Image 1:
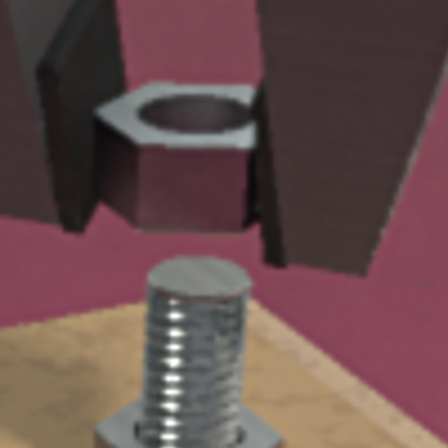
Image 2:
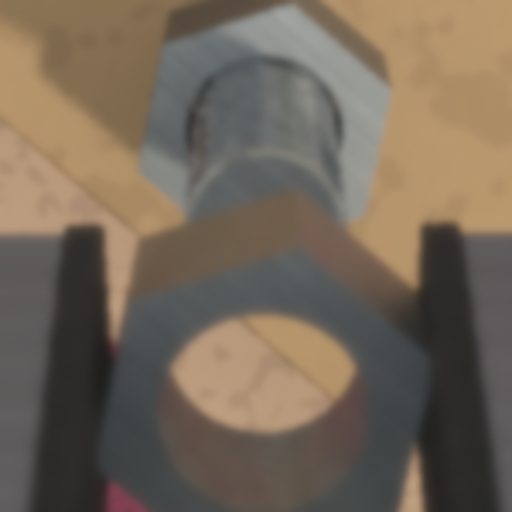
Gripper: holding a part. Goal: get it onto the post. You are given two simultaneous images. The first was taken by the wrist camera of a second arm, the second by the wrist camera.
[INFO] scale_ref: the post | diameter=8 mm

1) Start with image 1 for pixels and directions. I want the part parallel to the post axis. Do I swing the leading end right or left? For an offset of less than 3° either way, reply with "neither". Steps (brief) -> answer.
Leading end at [191, 201]
10 mm back along its center line: [199, 71]
If it were straight, that would be at [199, 71]
The difference has a component of 0.0 px right
At about 14.2 px/mm, that's 0.0 / 14.2 = 0.0 mm
Its back end leans asin(0.0 / 10) = 0° that way
Answer: neither
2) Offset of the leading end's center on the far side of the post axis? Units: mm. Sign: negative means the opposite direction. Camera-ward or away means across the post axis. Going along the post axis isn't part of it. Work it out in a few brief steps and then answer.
Image 1: leading end at [191, 201], post at [198, 275]
Image 2: leading end at [263, 340], post at [265, 227]
Let g be the gap along the axis, d the offset away from image 1's camera, and s the offset to the right in image 1
s ≈ -0.9 mm
In image 1 it looks 5.4 mm out along the axis: 0.91 g + 0.4 d = 5.4
In image 2 it looks 4.9 mm out along the axis: 0.38 g - 0.88 d - 0.28 s = 4.9
Solving: g = 6.9 mm, d = -2.3 mm
Answer: -2.3
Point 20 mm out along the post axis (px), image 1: [215, 20]
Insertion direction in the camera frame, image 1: [0.04, 0.87, 0.49]
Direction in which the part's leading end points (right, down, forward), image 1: [0.04, 0.87, 0.49]
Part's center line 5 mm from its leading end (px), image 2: [263, 393]
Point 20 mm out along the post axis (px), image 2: [267, 433]
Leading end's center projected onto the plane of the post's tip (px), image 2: [262, 276]
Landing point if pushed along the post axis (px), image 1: [185, 287]
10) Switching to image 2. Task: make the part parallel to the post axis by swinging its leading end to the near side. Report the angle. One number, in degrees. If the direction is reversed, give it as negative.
0
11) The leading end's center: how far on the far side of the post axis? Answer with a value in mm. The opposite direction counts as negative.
2.5
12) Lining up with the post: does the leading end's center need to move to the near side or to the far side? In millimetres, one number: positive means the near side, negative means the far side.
2.5
